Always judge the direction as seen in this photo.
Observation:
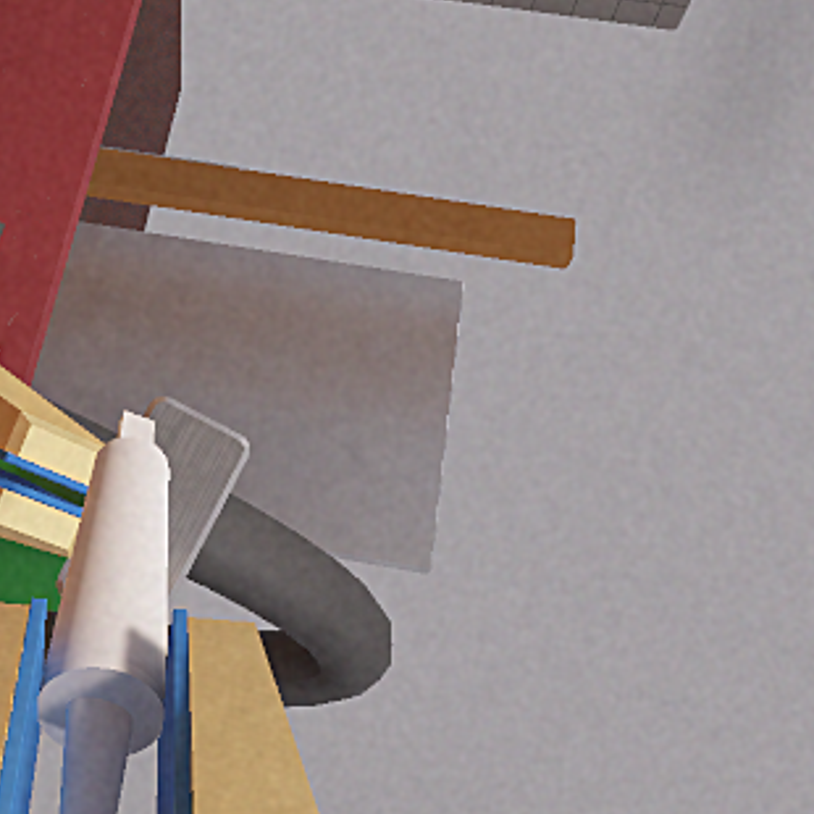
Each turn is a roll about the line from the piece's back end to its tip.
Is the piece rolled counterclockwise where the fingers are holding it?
no
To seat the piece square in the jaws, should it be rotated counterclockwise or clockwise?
counterclockwise
